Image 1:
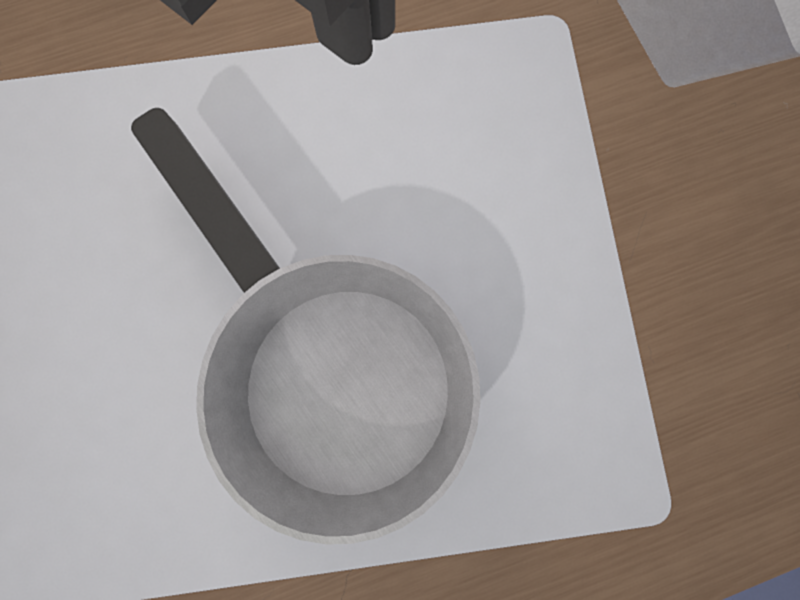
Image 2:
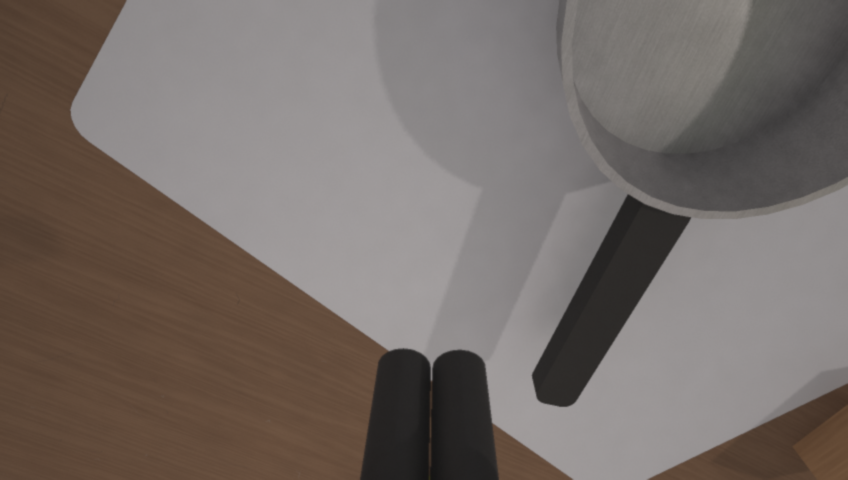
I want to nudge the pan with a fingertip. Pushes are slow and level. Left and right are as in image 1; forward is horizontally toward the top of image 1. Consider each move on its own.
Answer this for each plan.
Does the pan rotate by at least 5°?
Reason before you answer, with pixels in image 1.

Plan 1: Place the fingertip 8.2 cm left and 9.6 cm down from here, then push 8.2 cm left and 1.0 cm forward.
Center of mass: [336, 377]
Path: [228, 154] to [85, 137]
Looking along the push, its line passes 11.7 cm right of the center of mass.
Pushing on the right turns it counterclockwise.
Answer: Yes

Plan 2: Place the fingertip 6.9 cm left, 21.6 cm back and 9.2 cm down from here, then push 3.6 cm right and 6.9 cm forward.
Center of mass: [336, 377]
Path: [223, 568] to [302, 422]
Looking along the push, its line passes 0.1 cm left of the center of mass.
That leaves almost no lever to turn it.
Answer: No

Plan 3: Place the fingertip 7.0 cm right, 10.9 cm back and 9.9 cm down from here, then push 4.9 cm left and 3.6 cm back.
Center of mass: [336, 377]
Path: [501, 347] to [410, 417]
Looking along the push, its line passes 4.1 cm left of the center of mass.
Pushing on the left turns it clockwise.
Answer: Yes

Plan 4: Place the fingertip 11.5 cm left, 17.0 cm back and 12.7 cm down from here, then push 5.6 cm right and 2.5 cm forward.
Center of mass: [336, 377]
Path: [171, 457] to [270, 413]
Looking along the push, its line passes 0.3 cm right of the center of mass.
That leaves almost no lever to turn it.
Answer: No

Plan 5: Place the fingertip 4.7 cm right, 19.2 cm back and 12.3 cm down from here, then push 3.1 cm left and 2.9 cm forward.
Center of mass: [336, 377]
Path: [456, 500] to [401, 446]
Looking along the push, its line passes 0.2 cm left of the center of mass.
That leaves almost no lever to turn it.
Answer: No
